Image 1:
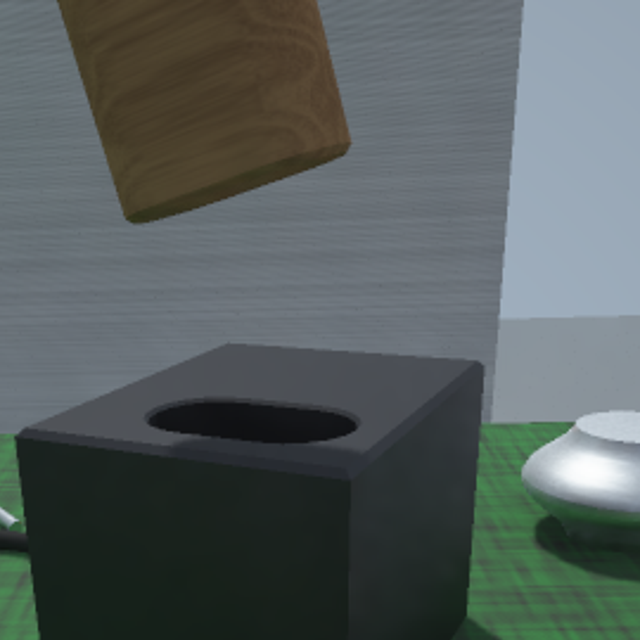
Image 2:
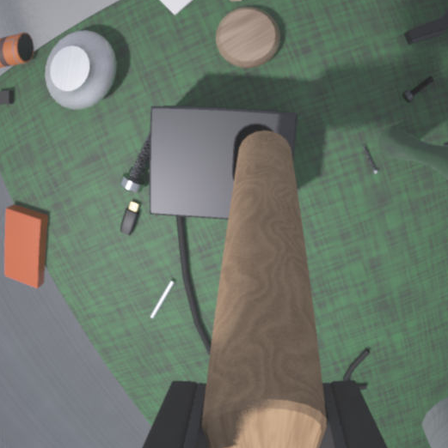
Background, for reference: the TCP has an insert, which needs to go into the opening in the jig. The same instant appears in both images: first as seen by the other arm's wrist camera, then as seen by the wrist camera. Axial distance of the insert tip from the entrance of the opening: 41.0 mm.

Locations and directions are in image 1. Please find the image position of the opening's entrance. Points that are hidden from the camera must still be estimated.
(250, 418)
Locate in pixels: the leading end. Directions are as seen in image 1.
(236, 190)
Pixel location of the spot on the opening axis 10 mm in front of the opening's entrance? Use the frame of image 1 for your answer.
(249, 366)
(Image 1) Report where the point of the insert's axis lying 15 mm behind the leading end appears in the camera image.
(211, 97)
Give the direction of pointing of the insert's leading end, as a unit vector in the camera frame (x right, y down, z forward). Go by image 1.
[0.29, 0.92, 0.27]
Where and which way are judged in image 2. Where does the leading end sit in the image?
(264, 169)
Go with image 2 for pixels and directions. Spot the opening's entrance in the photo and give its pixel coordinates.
(255, 159)
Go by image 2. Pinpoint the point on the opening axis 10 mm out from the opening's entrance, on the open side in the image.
(255, 161)
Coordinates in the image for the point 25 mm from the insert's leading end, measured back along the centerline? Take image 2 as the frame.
(264, 195)
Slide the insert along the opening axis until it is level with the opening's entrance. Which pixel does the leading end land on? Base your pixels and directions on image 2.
(264, 158)
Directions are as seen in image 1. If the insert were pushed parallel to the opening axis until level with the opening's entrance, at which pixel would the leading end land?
(243, 425)
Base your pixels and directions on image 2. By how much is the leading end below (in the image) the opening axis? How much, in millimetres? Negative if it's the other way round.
-1
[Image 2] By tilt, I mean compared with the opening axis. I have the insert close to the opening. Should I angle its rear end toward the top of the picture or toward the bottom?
Top
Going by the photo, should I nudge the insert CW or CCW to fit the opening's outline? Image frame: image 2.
Nudge it 4° CW.
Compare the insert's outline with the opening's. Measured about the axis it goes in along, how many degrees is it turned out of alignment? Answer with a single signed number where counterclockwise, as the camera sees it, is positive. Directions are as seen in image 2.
+4 degrees
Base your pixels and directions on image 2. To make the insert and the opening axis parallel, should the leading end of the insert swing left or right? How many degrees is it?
0 degrees
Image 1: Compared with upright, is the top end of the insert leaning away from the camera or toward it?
away
